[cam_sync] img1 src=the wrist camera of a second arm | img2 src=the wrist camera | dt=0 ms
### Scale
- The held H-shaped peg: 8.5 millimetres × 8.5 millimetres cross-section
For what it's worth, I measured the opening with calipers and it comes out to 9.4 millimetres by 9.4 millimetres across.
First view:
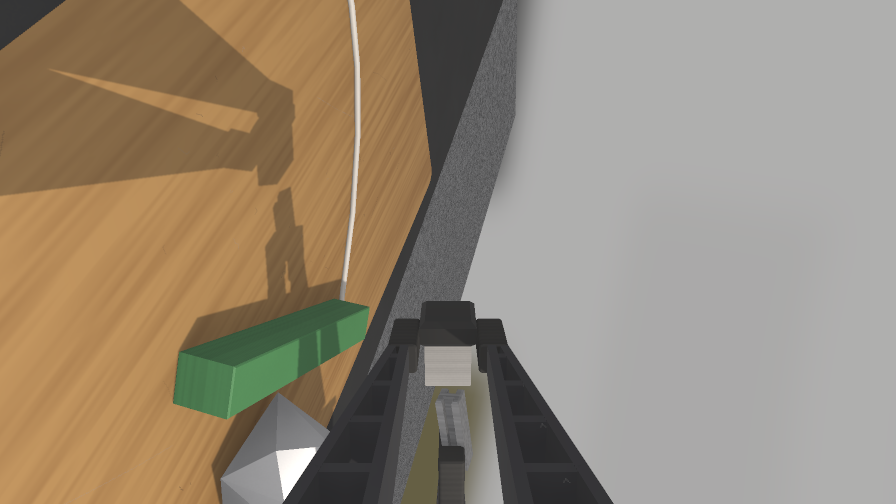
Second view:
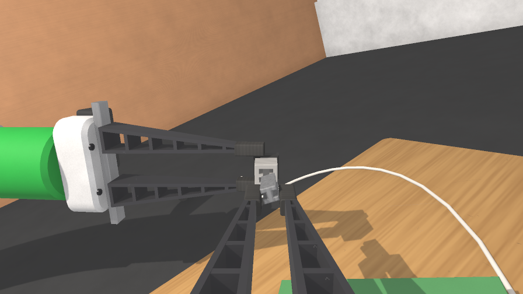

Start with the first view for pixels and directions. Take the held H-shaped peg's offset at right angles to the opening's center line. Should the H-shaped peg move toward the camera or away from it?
toward
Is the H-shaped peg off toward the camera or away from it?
away
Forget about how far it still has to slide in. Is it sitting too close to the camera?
No
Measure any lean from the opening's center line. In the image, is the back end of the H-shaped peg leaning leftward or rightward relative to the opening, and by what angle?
Rightward, 7.2°
